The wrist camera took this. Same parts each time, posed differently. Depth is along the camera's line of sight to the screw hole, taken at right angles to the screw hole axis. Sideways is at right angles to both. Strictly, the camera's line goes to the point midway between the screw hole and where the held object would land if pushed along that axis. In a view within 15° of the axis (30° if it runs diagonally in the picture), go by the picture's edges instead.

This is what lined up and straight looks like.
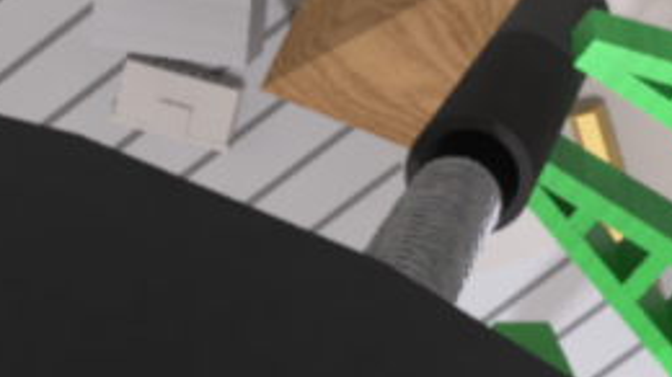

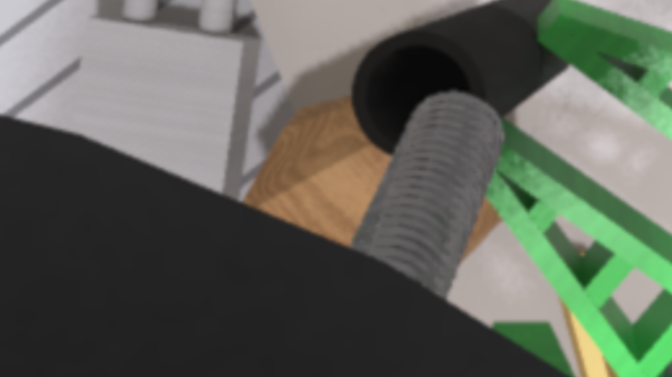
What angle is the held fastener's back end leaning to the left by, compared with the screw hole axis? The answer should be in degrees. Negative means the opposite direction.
1
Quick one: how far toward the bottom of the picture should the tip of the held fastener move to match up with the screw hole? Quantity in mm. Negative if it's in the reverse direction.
-2.6
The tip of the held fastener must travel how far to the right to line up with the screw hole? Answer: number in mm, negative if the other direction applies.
-3.8
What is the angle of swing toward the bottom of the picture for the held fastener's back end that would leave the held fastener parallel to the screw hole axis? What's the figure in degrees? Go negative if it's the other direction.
-21
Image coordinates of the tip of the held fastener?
(458, 131)
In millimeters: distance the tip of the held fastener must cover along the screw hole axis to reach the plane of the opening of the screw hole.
2.5 mm

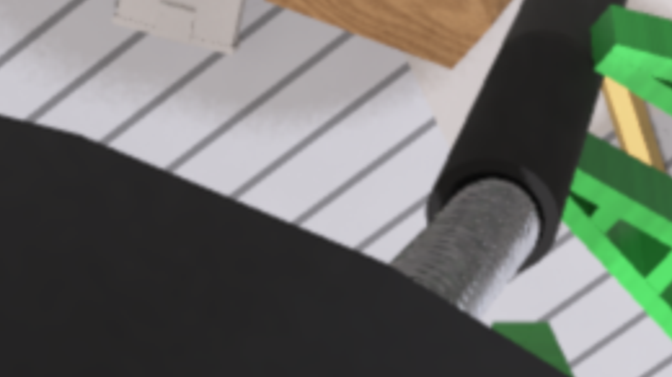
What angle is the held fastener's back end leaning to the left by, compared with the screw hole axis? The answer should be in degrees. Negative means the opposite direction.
8
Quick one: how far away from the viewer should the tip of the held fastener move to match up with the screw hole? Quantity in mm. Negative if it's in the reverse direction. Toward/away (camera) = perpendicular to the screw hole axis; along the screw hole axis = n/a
0.2
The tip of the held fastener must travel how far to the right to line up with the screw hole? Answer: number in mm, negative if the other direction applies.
-0.3
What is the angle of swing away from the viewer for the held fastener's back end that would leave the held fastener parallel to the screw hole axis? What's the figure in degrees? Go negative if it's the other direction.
8
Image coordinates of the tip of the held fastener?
(495, 222)
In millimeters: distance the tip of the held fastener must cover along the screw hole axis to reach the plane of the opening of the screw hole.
0.8 mm

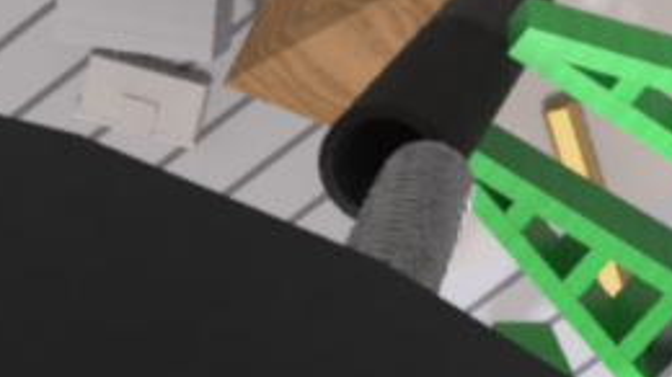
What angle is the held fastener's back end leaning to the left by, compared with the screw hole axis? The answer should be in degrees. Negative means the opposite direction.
-3
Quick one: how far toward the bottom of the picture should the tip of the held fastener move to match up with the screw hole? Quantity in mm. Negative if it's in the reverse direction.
-1.1
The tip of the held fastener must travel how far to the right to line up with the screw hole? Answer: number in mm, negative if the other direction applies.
-3.9
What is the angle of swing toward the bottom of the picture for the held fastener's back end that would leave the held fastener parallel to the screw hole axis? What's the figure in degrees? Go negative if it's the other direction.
-3
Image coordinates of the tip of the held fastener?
(429, 182)
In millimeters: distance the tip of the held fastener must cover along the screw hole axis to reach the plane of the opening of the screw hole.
0.9 mm

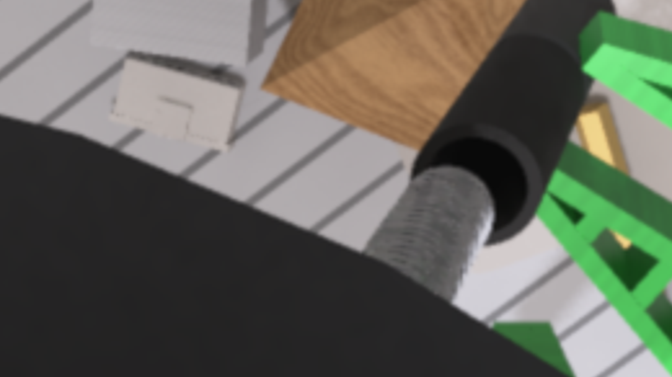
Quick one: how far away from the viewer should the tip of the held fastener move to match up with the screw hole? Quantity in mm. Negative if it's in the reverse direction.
-2.1
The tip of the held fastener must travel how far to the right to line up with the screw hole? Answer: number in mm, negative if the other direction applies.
1.1
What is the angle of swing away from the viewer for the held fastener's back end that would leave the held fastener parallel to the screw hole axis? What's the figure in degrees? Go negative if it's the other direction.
2
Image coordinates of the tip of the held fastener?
(448, 208)
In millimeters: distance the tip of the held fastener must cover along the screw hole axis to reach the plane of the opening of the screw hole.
2.3 mm

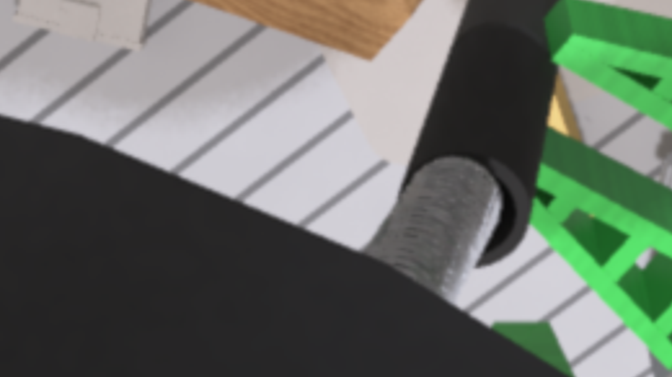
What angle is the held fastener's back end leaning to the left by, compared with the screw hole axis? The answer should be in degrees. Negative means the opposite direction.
6
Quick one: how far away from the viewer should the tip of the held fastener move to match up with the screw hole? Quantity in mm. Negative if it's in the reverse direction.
1.4
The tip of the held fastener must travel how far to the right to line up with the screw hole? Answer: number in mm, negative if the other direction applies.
0.9
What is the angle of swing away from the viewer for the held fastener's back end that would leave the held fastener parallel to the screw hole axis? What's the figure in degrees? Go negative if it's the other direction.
5
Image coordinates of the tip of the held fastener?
(455, 198)
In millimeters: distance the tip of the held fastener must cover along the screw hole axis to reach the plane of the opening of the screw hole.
0.6 mm

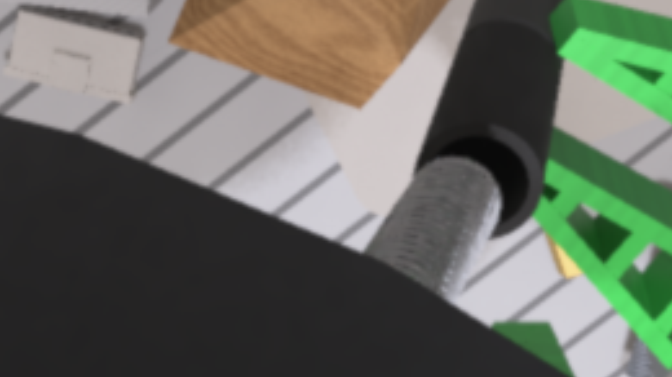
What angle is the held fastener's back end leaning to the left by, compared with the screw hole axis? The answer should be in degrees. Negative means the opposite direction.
6
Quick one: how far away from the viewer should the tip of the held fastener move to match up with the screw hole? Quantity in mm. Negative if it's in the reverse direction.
0.6
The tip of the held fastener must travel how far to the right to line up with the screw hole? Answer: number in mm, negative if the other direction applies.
1.5
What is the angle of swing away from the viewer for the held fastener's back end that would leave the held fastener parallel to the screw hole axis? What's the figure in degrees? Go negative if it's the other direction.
2
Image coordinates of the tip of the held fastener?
(455, 198)
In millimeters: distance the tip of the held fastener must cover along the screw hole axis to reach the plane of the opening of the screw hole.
5.7 mm
